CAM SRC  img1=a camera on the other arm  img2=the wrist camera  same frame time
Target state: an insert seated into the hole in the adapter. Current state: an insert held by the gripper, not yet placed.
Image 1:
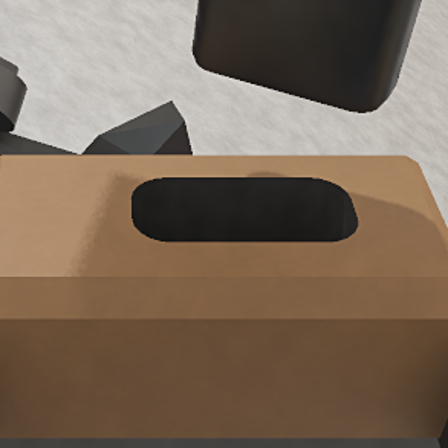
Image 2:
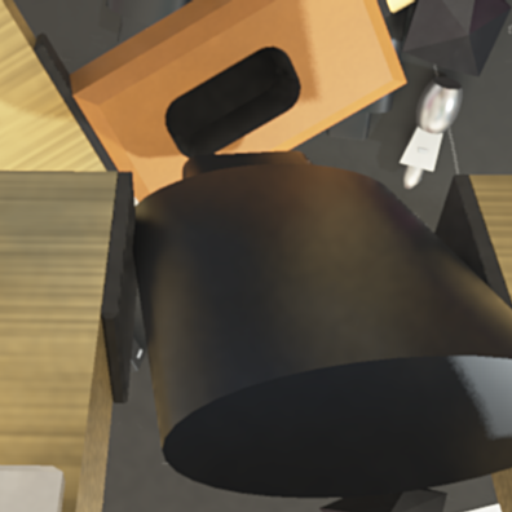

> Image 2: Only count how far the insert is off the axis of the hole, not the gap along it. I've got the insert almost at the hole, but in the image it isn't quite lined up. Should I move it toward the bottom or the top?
top
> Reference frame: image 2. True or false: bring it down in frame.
False
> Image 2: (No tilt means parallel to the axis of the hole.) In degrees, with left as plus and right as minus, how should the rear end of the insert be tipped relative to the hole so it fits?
-2°
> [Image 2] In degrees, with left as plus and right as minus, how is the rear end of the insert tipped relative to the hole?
+2°
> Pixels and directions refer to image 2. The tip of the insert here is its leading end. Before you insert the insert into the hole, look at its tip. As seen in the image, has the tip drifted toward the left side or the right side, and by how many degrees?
The right side, 2 degrees
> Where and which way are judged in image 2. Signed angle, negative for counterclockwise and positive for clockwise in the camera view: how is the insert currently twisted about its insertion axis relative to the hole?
27°
